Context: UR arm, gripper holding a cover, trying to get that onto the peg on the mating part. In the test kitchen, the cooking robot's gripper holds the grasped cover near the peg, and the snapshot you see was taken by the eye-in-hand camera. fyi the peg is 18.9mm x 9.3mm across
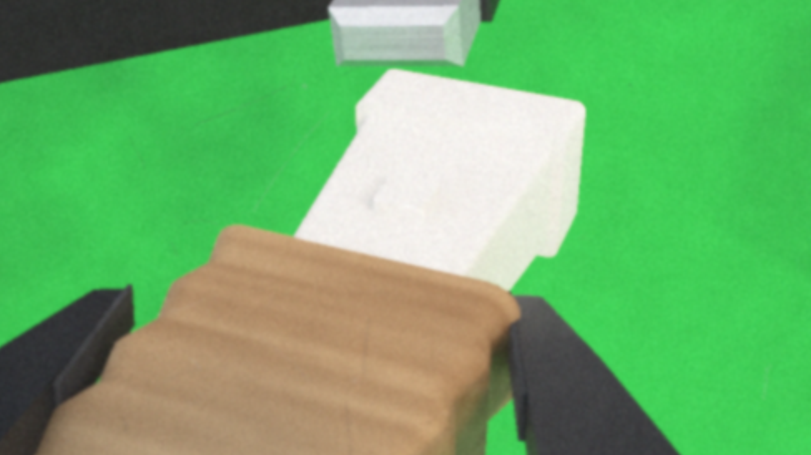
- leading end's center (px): (481, 142)
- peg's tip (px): (392, 42)
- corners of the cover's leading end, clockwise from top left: (386, 66), (586, 102), (576, 218), (387, 179)
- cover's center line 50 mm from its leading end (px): (321, 376)
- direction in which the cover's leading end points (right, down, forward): [0.36, -0.49, 0.80]
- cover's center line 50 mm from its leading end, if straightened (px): (404, 387)
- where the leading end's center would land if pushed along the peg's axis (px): (496, 95)
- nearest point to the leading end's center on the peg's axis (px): (369, 86)
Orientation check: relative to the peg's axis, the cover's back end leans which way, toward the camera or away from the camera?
away
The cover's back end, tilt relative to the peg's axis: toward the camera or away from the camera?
away
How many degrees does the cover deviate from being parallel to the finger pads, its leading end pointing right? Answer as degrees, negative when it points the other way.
19.6
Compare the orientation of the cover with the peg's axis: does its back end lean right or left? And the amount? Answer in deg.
left, 9.0°
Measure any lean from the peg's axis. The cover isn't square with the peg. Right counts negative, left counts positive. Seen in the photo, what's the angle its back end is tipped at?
9.0°
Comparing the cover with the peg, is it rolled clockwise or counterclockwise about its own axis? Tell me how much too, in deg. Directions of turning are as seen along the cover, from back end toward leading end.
clockwise, 5.7°
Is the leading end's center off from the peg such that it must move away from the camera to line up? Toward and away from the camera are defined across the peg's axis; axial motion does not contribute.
no
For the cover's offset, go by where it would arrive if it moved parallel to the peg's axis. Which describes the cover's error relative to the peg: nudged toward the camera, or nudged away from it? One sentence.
It's nudged away from the camera.
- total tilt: 9.8°
